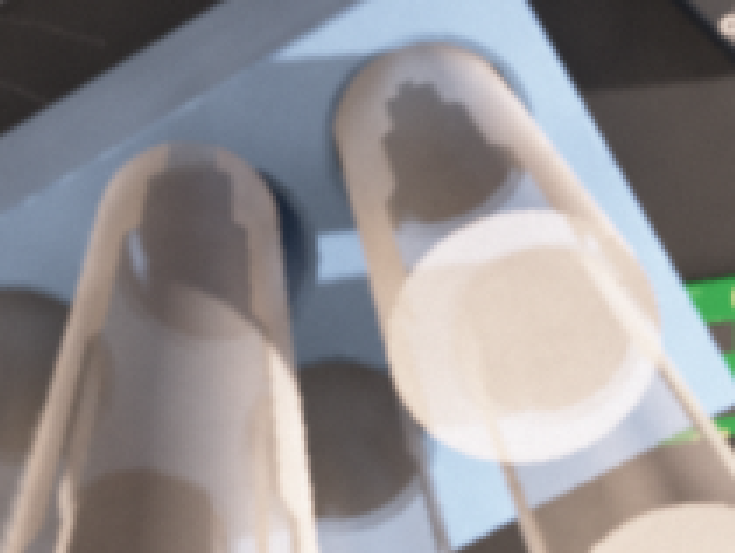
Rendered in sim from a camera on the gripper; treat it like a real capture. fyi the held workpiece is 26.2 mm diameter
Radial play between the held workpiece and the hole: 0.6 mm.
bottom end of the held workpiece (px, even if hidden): (188, 226)
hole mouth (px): (216, 259)
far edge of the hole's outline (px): (210, 344)
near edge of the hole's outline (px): (222, 171)
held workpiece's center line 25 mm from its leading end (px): (183, 286)
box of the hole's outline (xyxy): [124, 171, 307, 344]
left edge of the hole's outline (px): (124, 253)
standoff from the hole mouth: 2.3 mm
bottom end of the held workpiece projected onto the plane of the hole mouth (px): (188, 221)
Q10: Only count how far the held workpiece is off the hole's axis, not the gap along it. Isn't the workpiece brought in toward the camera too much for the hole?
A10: Yes
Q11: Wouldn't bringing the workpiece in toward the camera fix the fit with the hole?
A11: No
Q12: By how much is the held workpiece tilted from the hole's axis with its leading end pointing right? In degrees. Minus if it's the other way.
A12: -1
